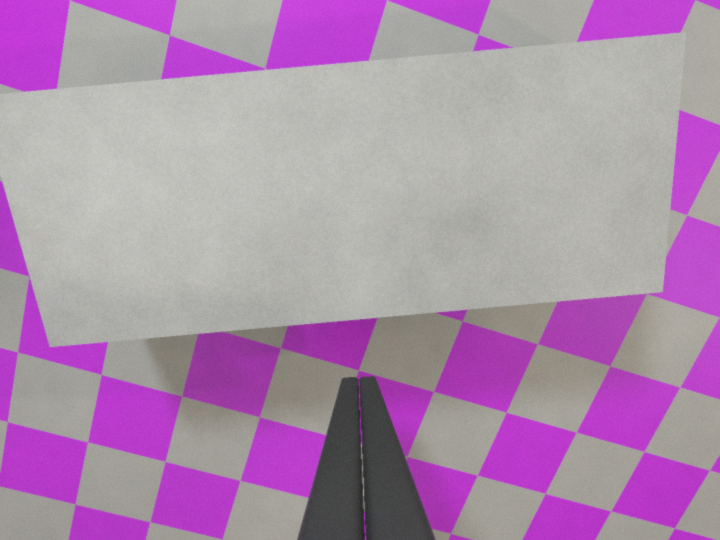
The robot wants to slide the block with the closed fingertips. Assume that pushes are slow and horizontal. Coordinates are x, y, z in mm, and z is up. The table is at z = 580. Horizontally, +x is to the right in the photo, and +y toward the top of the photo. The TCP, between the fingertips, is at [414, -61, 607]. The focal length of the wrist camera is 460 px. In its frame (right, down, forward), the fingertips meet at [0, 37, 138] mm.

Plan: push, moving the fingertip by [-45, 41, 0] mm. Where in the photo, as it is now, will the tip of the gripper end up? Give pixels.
[195, 262]

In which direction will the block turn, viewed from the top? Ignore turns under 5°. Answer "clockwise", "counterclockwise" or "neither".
clockwise
